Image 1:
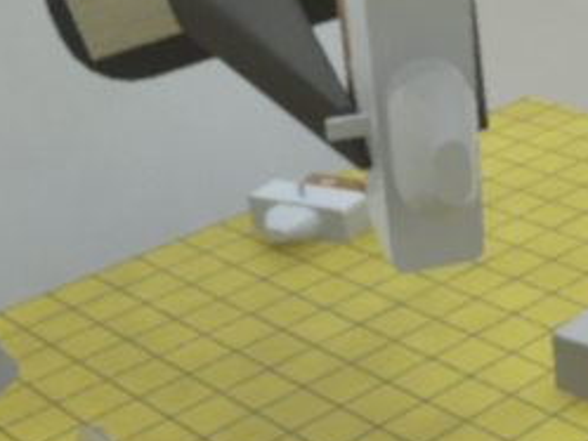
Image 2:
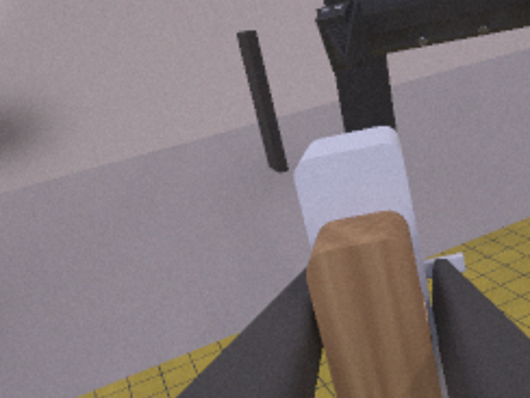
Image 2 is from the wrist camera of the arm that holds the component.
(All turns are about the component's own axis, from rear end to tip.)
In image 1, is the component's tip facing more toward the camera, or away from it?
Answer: Toward
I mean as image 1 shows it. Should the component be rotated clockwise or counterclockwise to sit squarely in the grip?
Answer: Counterclockwise
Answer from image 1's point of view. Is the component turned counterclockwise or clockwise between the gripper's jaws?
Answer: Clockwise
